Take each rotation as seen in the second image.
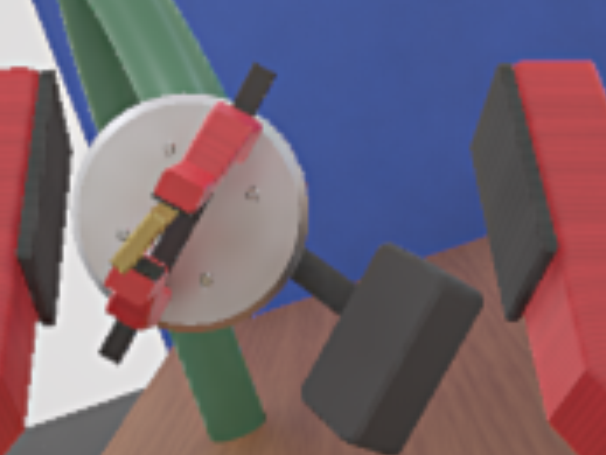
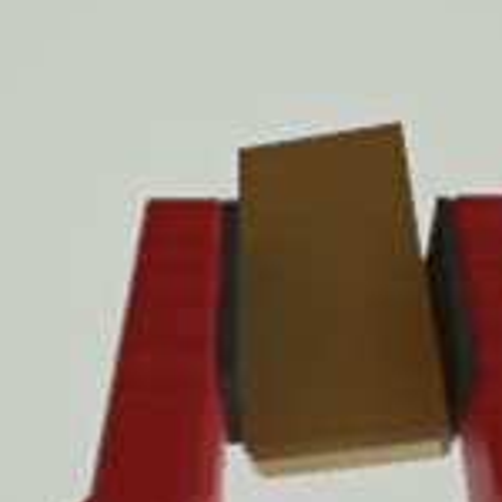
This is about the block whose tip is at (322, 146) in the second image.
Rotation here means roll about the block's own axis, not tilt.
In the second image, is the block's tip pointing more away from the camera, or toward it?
Away
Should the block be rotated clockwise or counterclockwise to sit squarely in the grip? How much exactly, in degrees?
Clockwise, 11 degrees
